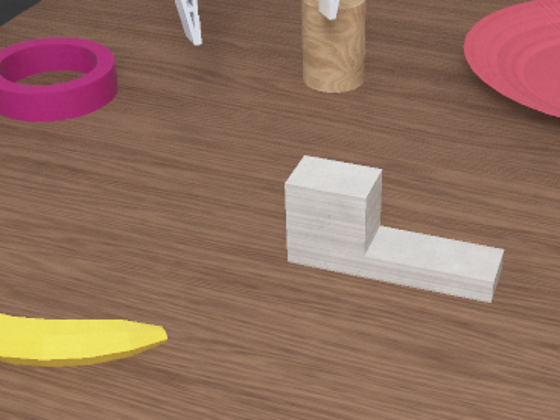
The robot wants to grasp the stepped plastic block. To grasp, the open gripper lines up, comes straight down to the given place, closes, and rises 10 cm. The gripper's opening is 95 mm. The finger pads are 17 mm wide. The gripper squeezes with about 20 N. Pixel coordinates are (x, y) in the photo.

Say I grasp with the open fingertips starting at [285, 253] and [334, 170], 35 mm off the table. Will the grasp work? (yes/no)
yes
